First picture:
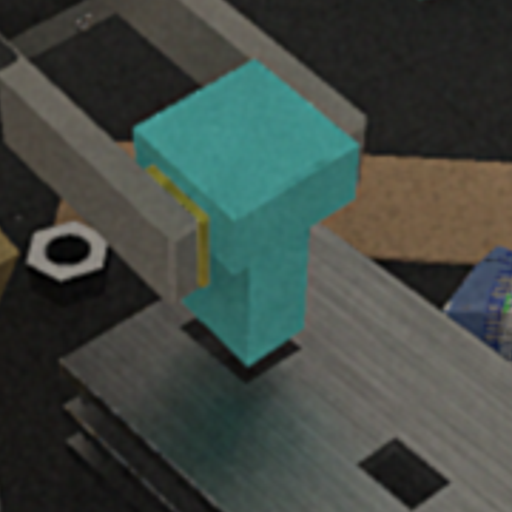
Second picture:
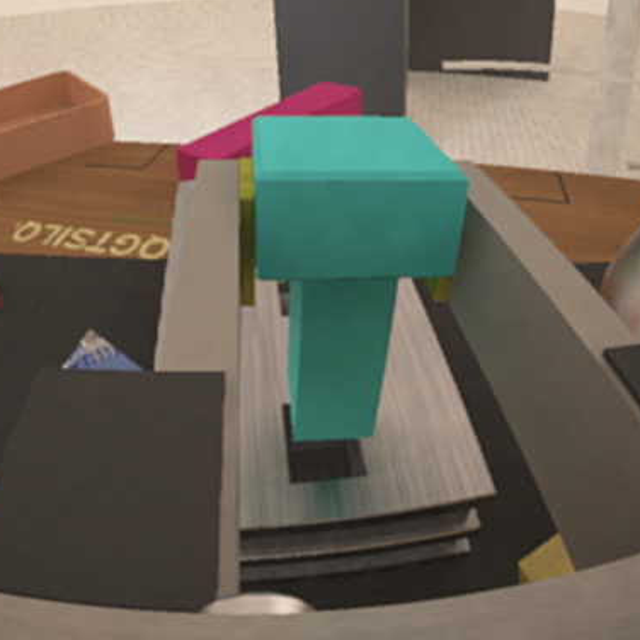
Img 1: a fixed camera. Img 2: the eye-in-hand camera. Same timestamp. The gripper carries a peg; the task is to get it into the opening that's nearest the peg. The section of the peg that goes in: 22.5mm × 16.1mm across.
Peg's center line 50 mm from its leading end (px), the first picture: (245, 160)
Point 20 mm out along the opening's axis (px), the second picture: (323, 378)
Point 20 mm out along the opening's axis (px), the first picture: (239, 273)
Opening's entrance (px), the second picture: (322, 438)
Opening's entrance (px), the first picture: (239, 337)
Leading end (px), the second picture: (327, 401)
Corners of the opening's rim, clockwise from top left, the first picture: (178, 327), (234, 293), (302, 348), (245, 384)
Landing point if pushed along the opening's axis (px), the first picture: (242, 346)
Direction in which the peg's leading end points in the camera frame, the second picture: [0.01, 0.91, 0.42]
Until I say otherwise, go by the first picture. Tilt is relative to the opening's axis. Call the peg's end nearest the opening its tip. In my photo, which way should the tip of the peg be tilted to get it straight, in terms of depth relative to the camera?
Toward the camera
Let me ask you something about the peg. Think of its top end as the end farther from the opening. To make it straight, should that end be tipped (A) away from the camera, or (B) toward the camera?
A
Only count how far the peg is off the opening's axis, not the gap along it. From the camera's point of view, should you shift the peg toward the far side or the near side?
The far side
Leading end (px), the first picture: (242, 315)
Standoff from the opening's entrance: 0.0099 m
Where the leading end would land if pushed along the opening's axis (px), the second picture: (326, 429)
